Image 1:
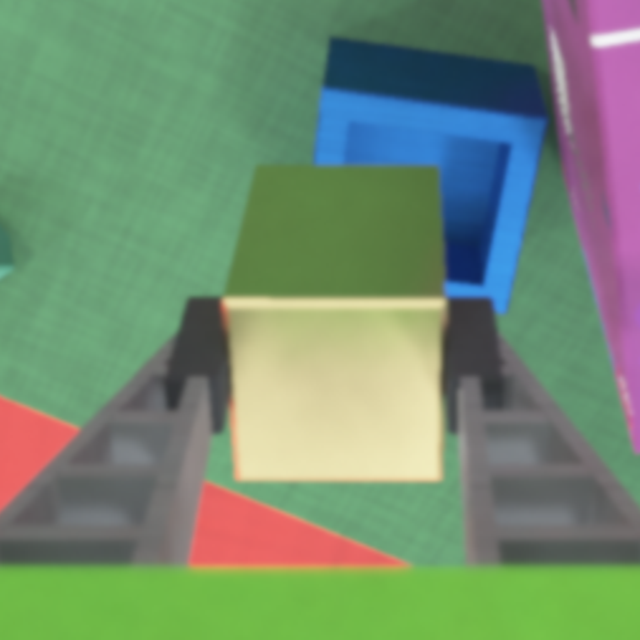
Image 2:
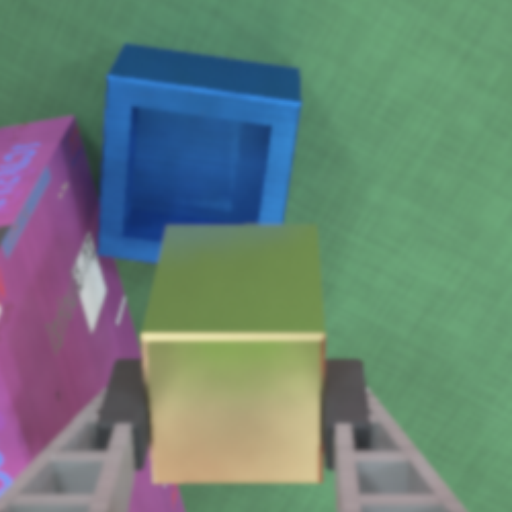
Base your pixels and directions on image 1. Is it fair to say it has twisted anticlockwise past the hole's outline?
Yes
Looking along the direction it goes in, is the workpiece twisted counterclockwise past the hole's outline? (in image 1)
Yes.
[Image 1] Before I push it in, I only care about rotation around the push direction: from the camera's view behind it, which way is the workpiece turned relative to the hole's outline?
Counterclockwise
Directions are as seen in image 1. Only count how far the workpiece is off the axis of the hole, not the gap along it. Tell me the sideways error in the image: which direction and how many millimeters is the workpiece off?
Left, 9.3 mm
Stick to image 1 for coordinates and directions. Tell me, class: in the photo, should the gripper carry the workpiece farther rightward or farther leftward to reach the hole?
It should carry it farther rightward.
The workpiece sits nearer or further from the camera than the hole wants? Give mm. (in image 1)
Nearer, 7.3 mm.
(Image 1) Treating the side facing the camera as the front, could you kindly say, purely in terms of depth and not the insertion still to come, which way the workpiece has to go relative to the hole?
Toward the back
